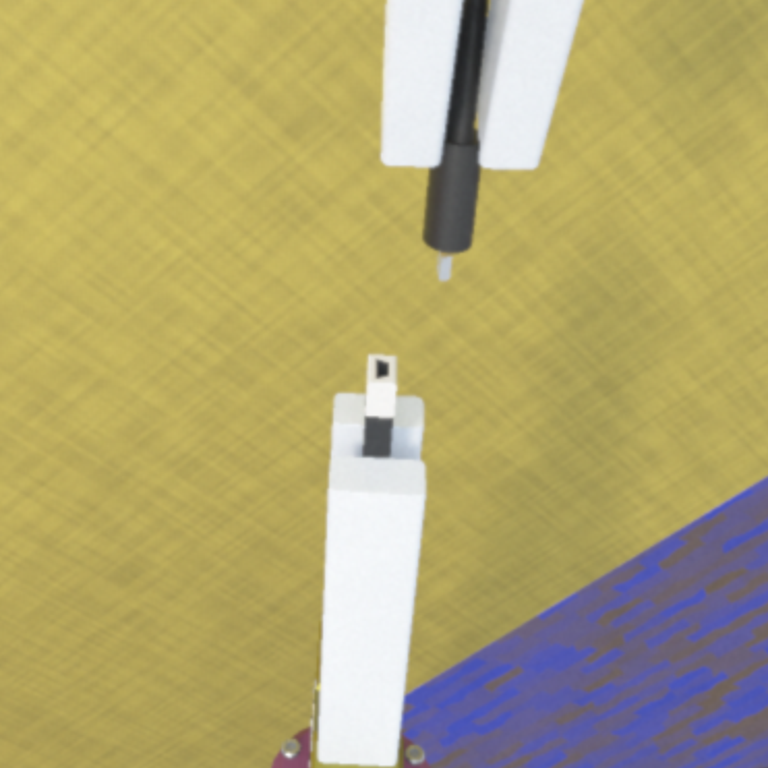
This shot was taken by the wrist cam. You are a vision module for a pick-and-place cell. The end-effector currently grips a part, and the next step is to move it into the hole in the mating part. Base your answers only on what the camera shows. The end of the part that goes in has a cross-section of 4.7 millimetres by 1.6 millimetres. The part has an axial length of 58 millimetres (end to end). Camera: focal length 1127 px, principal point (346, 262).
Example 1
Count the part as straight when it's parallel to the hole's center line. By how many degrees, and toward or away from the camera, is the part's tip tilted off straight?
10 degrees, toward the camera.

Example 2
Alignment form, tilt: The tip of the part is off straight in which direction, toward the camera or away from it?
The tip is off straight by 10° toward the camera.

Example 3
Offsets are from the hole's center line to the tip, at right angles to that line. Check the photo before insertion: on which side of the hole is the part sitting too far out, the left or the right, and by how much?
The right, 8.6 mm

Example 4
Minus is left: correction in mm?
-8.6 mm

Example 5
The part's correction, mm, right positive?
-8.6 mm

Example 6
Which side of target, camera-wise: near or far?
Near.
